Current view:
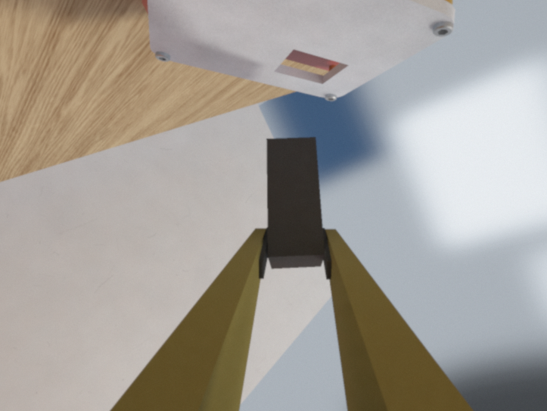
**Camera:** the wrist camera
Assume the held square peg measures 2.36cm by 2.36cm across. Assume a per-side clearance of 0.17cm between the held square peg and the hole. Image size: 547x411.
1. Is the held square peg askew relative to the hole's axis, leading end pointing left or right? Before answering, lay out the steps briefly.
Leading end at [291, 150]
50 mm back along its center line: [295, 246]
If it were straight, that would be at [282, 248]
The difference has a component of 12.9 px right
At about 2.09 px/mm, that's 12.9 / 2.09 = 6.2 mm
Its back end leans asin(6.2 / 50) = 7° that way, so its leading end points left
Final answer: Left
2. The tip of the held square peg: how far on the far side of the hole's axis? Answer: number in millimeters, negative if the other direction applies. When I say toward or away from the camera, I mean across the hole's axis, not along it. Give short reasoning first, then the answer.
Leading end at [291, 150], hole at [309, 68]
Gap along the axis ≈ 36.9 mm
Pushed straight in, it lands at [298, 79]
Its miss has a component of 12.2 px away from the camera
Scale that way ≈ 0.83 px/mm
Offset = 12.2 / 0.83 = 14.7 mm
Final answer: 14.7
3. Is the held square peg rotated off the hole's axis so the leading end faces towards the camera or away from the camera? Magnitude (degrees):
Away, 21 deg
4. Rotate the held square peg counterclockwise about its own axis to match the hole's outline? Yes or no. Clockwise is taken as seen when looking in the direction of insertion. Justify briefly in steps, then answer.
Across its leading end, its midline runs from [268, 151] to [314, 149]
Matched to the hole, that would run from [269, 146] to [312, 154]
So it's rolled about 22° counterclockwise
Final answer: No
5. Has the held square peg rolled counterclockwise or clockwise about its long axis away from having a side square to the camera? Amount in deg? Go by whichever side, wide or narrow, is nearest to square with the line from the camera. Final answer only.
Clockwise, 1 deg
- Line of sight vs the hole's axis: 67 deg
